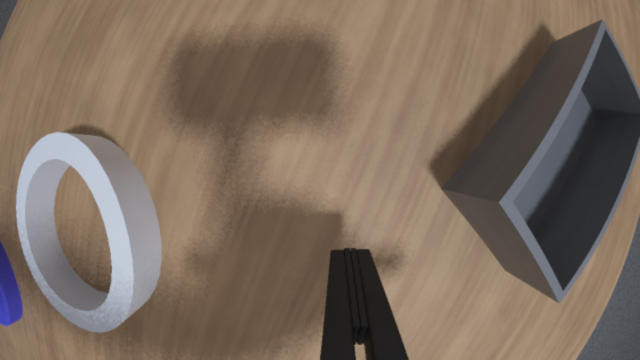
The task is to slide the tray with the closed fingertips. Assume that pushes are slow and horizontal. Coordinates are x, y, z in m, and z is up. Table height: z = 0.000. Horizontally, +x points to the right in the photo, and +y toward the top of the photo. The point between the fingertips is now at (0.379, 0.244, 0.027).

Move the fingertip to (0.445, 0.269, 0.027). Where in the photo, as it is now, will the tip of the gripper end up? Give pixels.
(519, 179)

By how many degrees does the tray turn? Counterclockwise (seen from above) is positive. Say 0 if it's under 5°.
0

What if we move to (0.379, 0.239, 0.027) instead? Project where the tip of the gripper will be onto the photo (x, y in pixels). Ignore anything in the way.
(348, 272)

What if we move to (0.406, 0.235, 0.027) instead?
(423, 277)

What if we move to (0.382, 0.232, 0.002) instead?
(347, 263)

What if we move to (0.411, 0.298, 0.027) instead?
(442, 93)

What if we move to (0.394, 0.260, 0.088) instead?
(529, 296)
